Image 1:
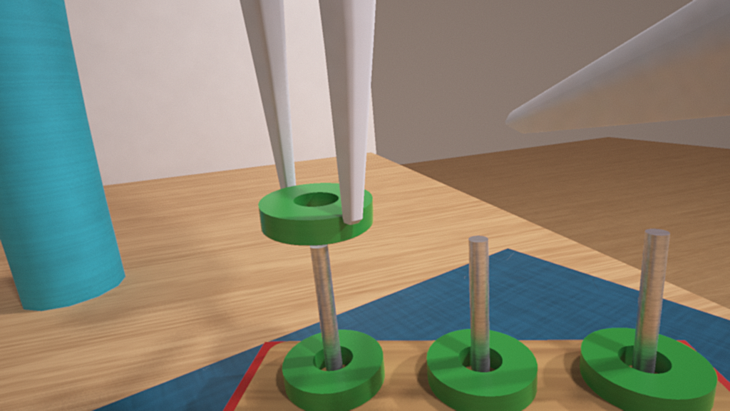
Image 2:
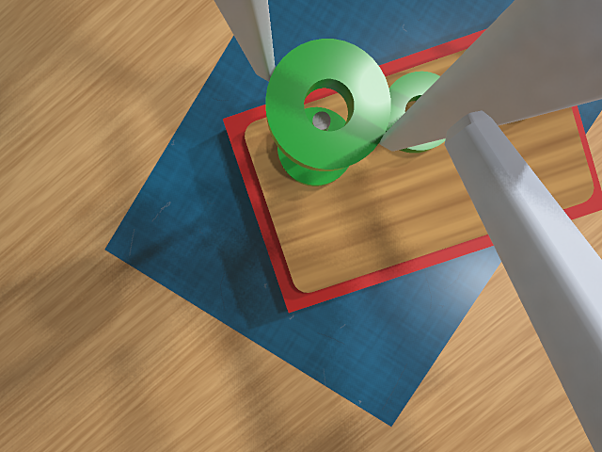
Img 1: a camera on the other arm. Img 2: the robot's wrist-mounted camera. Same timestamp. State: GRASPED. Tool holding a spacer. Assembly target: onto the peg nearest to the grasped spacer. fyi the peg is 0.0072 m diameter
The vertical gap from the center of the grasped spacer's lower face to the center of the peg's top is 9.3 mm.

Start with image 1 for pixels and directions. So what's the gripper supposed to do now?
Tilt the spacer's top 3° to the left and 5° further from the camera, pivoting on its lower end. Then push it straight on.
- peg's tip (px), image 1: (318, 244)
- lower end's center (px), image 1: (317, 222)
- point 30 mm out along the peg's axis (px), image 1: (309, 170)
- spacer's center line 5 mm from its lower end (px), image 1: (316, 210)
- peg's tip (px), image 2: (321, 120)
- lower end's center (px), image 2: (324, 112)
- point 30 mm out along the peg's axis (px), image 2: (327, 93)
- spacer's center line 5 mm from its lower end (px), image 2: (327, 108)
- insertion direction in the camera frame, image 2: [0.00, -0.05, 1.00]
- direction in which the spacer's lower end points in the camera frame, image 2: [-0.09, -0.09, 0.99]
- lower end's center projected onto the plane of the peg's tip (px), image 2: (323, 119)
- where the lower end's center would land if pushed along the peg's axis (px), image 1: (320, 244)

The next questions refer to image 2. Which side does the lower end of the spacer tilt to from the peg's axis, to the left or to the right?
left

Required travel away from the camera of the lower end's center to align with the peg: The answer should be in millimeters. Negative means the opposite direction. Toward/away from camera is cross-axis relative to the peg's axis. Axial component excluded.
-0.5
